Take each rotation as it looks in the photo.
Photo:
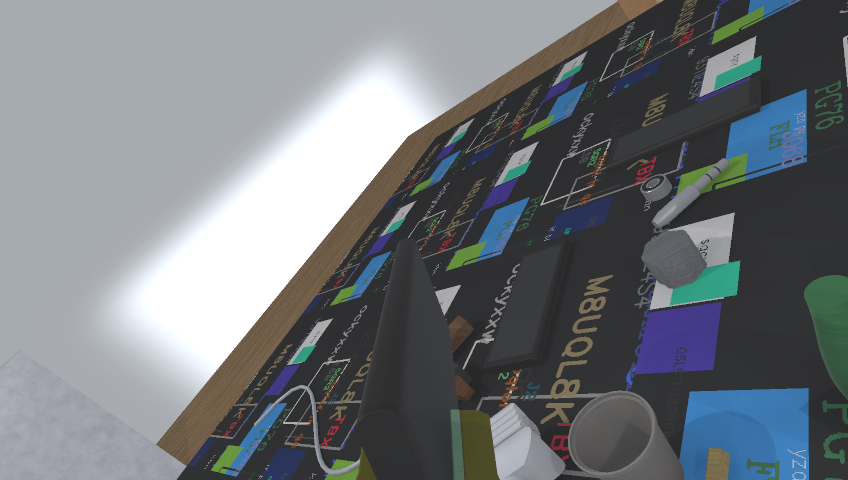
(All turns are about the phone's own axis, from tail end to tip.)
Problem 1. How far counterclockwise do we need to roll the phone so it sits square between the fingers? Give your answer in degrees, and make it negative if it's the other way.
-20

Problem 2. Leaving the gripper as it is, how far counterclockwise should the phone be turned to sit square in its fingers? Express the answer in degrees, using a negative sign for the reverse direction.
-20
